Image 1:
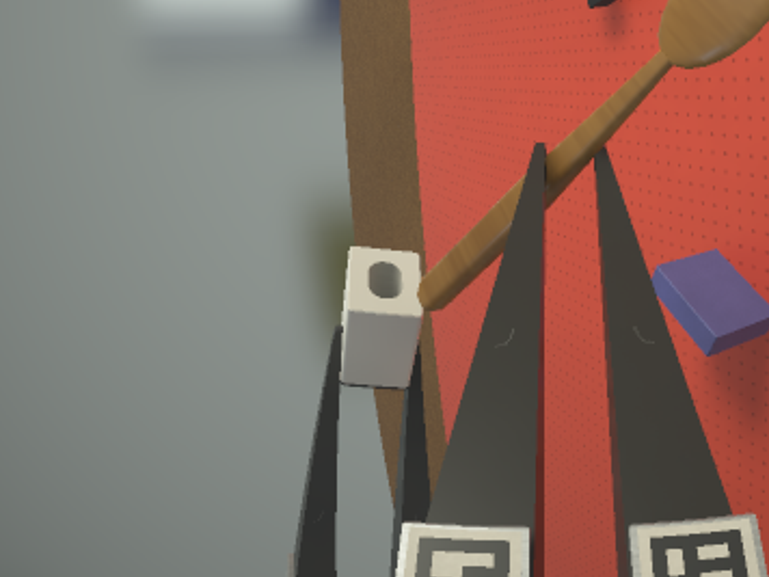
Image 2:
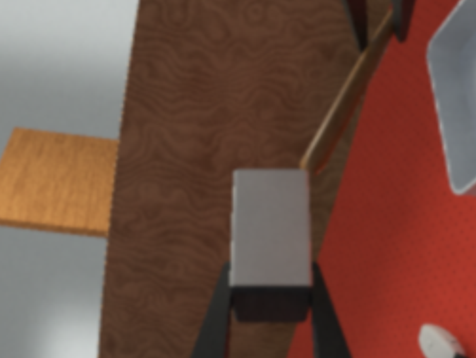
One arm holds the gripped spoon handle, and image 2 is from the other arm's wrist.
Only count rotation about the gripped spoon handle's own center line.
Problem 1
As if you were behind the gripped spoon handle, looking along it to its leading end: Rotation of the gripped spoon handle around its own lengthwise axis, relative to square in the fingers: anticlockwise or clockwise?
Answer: anticlockwise

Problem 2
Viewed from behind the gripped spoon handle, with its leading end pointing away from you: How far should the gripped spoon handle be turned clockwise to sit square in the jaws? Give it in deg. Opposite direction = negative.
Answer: 34.3

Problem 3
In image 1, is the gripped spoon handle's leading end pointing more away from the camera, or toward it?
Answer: away

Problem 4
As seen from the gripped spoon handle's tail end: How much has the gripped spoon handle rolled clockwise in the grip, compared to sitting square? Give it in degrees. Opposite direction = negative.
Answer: -34.3

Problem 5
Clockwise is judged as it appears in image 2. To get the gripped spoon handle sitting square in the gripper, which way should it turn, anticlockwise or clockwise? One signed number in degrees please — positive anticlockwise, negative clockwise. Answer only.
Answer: 34.3
